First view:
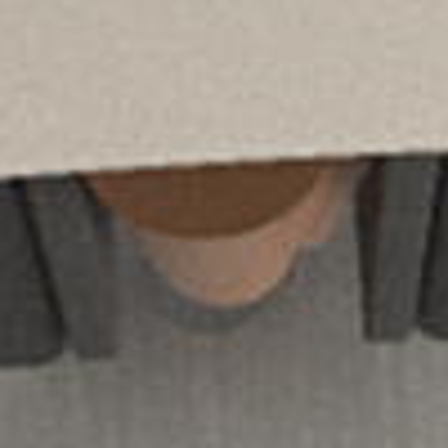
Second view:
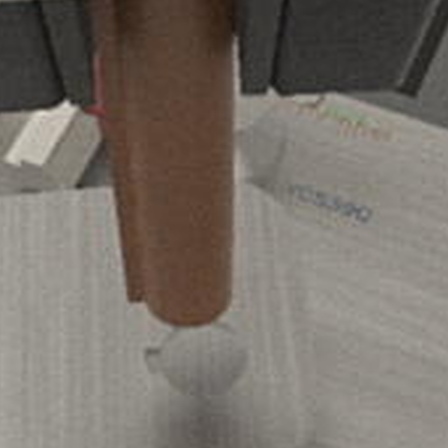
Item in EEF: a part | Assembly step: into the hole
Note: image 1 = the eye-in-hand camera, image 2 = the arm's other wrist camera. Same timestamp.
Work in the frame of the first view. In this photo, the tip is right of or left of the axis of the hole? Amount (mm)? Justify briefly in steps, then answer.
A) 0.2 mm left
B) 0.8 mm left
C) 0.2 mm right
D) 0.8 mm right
Tip at (223, 234), hole at (208, 264)
Gap along the axis ≈ 18.8 mm
Pushed straight in, it lands at (217, 255)
Its miss has a component of 8.9 px right
Scale that way ≈ 11.76 px/mm
Offset = 8.9 / 11.76 = 0.8 mm
=> D
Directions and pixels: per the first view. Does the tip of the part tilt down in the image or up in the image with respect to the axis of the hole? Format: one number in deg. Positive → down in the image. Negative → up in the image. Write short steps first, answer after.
Tip at (223, 234)
30 mm back along its center line: (218, 199)
If it were straight, that would be at (236, 185)
The difference has a component of 13.8 px down in the image
At about 16.27 px/mm, that's 13.8 / 16.27 = 0.8 mm
Its back end leans asin(0.8 / 30) = 2° that way, so its tip points up in the image
=> -2
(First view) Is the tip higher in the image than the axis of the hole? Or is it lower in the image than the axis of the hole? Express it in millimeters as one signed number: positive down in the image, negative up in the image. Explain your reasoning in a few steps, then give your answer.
Tip at (223, 234), hole at (208, 264)
Gap along the axis ≈ 18.8 mm
Pushed straight in, it lands at (217, 255)
Its miss has a component of 9.1 px up in the image
Scale that way ≈ 11.66 px/mm
Offset = 9.1 / 11.66 = 0.8 mm
=> -0.8
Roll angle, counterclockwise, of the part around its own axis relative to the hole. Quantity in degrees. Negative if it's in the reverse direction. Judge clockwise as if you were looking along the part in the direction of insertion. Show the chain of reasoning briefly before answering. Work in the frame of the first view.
Across its tip, its midline runs from (139, 239) to (307, 229)
Matched to the hole, that would run from (139, 239) to (307, 229)
So it's rolled about 0°
=> 0
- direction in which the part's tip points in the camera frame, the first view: [-0.04, -0.13, 0.99]
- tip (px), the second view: (187, 289)
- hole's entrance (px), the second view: (202, 356)
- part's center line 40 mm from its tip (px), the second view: (175, 57)
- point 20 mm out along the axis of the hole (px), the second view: (193, 278)
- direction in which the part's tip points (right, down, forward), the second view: [0.01, 0.56, 0.83]
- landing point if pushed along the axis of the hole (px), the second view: (197, 361)
